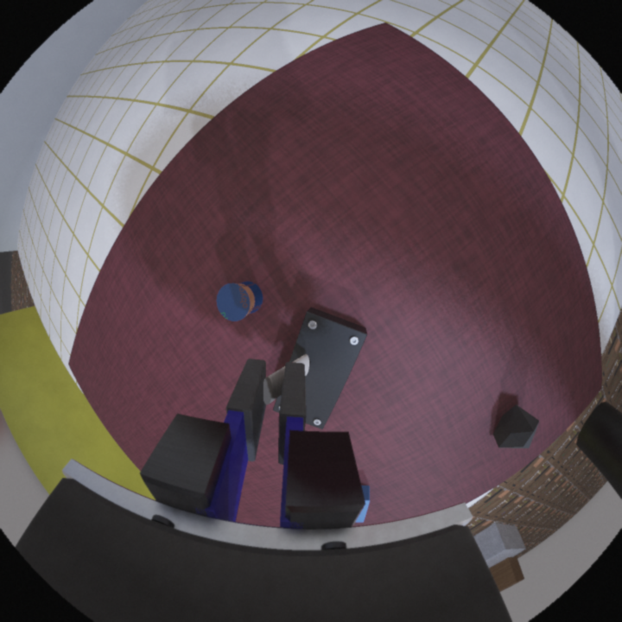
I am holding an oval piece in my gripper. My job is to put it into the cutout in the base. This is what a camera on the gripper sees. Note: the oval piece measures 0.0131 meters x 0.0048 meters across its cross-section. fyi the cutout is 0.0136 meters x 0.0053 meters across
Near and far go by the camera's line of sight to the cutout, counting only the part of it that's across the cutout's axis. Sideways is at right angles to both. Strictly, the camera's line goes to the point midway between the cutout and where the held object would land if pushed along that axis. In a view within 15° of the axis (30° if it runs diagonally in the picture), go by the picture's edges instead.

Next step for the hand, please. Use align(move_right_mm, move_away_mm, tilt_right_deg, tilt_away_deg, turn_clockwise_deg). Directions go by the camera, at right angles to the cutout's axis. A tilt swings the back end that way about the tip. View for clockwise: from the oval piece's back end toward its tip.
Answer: align(0.2, 3.8, 15, 0, 14)
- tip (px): [305, 365]
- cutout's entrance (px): [304, 367]
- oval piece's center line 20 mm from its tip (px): [287, 377]
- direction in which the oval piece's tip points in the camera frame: [0.39, -0.08, 0.92]
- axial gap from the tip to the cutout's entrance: 5 mm
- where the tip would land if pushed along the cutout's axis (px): [306, 361]
